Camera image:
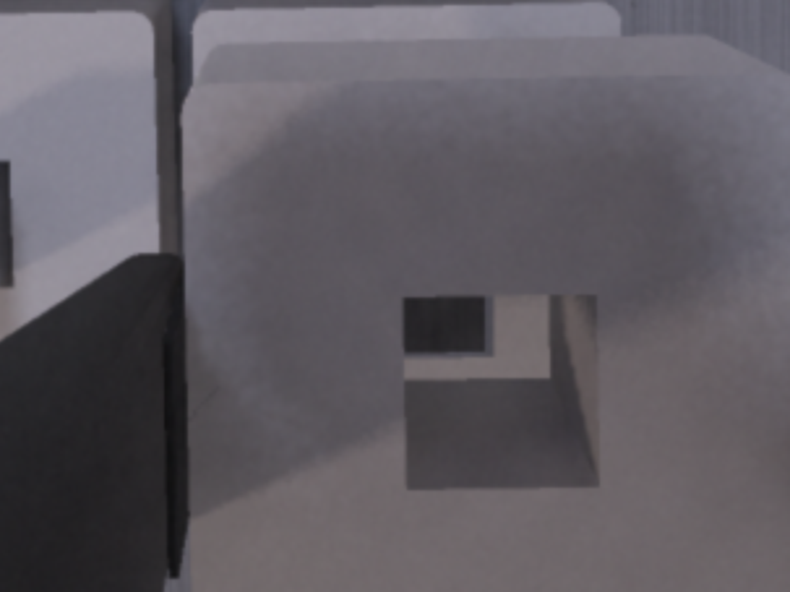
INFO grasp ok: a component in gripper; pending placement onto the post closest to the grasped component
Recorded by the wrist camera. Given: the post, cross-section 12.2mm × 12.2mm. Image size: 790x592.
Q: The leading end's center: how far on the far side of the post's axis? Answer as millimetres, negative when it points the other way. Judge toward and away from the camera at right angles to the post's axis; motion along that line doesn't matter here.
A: -0.5
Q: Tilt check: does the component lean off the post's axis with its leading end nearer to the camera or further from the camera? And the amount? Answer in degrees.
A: further, 3°
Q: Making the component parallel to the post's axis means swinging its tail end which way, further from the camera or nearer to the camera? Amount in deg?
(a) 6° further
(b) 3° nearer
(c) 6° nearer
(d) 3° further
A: d
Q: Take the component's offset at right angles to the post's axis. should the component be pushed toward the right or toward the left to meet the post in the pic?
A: toward the left
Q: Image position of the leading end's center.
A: [468, 298]
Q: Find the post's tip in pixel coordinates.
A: [429, 299]
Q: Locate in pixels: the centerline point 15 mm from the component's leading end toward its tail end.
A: [494, 372]
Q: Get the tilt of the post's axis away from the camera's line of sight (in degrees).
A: 25°
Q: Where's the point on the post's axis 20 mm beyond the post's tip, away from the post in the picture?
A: [458, 413]
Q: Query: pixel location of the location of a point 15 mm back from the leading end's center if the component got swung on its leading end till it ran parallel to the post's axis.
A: [495, 382]
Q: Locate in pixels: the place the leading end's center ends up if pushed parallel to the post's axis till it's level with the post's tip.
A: [463, 284]
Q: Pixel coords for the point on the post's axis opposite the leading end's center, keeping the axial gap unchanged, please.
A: [433, 314]
